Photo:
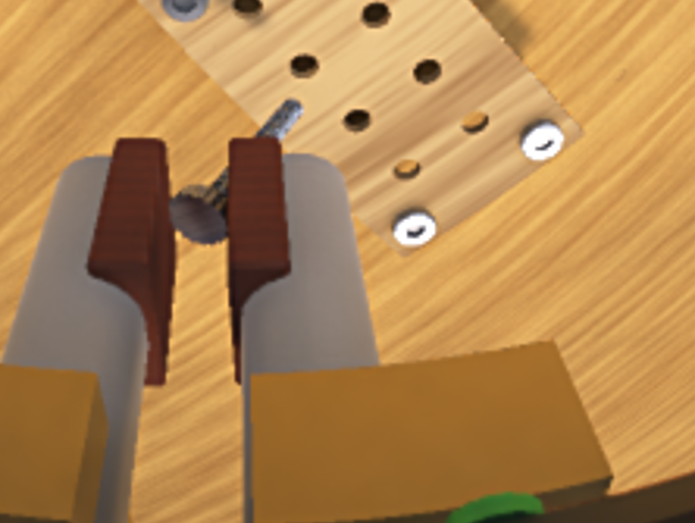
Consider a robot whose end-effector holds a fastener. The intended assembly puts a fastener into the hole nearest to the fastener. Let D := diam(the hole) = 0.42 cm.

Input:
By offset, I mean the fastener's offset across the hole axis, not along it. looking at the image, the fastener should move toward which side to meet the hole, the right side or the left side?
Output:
the right side

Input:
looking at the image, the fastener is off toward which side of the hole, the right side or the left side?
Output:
the left side

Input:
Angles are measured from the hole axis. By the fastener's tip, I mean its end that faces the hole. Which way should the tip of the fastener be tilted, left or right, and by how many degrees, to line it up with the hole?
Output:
Left, 26 degrees

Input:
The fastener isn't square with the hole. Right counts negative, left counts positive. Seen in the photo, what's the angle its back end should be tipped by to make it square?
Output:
-26°

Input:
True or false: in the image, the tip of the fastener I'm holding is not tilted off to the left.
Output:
True
